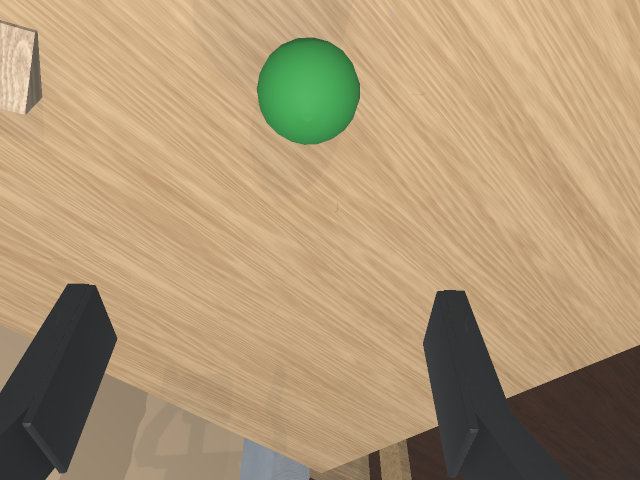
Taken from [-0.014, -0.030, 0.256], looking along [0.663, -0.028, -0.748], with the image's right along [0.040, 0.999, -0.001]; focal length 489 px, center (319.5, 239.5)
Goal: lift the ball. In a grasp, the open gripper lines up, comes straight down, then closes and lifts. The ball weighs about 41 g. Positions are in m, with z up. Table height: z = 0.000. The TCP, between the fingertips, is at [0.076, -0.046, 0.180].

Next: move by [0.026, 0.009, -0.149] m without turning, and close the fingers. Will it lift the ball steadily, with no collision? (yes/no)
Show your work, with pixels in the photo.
Open fingertips: [239, 115] and [392, 119]
Their height above the table: 0.031 m
Way in: clear.
The fingers overlap it by 0.020 m from their tips.
Width at the pads: 0.048 m
Once gripped, the pads press on it about 10° from head-on.
Weight: about 41 g
Center of mass: [308, 92], 0.010 m horizontally from the middle of where it's gripped
The pads can hold that.
Answer: yes

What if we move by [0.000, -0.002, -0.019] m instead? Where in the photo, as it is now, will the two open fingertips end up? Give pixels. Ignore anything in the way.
[125, 256] and [411, 261]

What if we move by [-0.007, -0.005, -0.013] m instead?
[96, 253] and [402, 259]

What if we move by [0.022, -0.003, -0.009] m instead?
[134, 338] and [405, 342]

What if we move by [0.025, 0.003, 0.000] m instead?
[150, 371] and [431, 375]
